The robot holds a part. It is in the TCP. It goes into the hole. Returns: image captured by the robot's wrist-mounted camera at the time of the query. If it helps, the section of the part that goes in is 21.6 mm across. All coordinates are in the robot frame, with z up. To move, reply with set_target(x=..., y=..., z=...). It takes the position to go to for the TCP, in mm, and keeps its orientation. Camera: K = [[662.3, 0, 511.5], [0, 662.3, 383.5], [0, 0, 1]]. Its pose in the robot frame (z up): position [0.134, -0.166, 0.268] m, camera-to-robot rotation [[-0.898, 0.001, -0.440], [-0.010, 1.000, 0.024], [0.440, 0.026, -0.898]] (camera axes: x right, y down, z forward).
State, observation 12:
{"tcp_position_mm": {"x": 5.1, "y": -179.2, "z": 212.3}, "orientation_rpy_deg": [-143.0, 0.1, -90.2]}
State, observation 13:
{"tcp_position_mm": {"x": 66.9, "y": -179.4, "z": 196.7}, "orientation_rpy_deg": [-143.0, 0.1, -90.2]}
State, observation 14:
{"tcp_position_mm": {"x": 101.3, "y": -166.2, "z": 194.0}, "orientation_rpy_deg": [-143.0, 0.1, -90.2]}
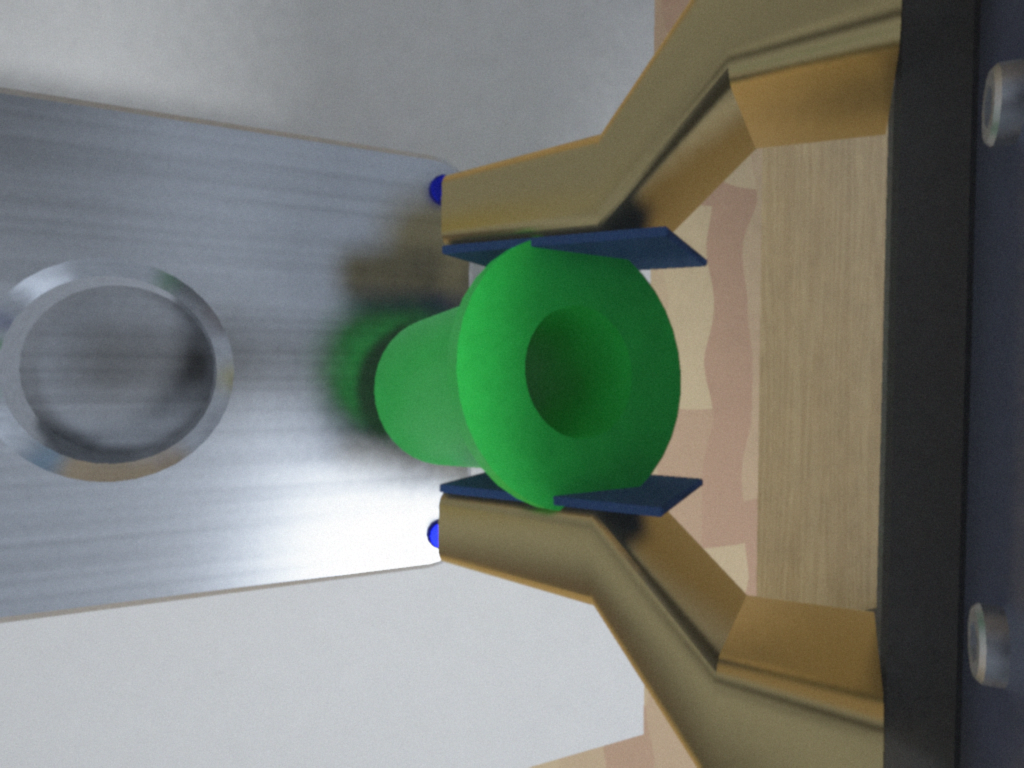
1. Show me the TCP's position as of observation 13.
{"x": 66.9, "y": -179.4, "z": 196.7}

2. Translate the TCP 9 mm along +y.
set_target(x=101.3, y=-157.2, z=194.0)
